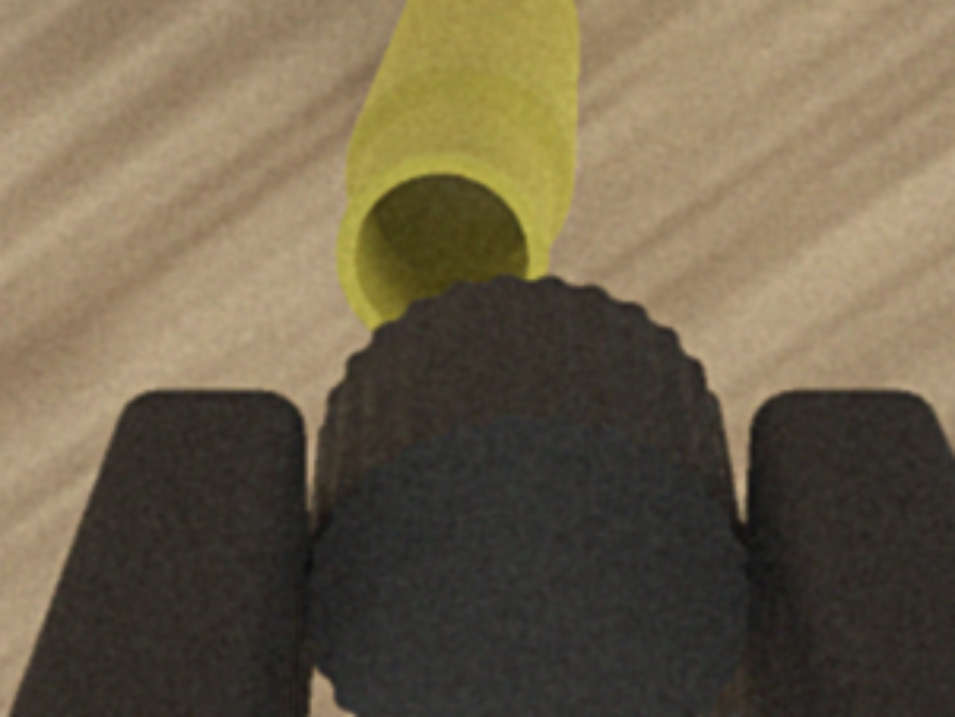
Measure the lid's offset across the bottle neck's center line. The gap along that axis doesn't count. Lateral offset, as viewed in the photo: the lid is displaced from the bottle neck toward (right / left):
Right
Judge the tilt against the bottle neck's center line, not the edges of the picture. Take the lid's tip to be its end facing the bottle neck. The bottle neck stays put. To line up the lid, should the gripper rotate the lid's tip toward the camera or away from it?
Rotate the tip 11° away from the camera.
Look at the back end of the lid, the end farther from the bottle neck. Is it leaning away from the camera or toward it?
Away
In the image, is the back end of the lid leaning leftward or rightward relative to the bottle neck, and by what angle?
Rightward, 4°
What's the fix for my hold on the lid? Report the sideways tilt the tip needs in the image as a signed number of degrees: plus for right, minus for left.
4°
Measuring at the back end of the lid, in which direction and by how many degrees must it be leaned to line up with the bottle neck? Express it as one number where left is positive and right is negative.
+4°
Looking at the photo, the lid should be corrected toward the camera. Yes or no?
No
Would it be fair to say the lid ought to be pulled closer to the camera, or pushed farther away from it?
pushed
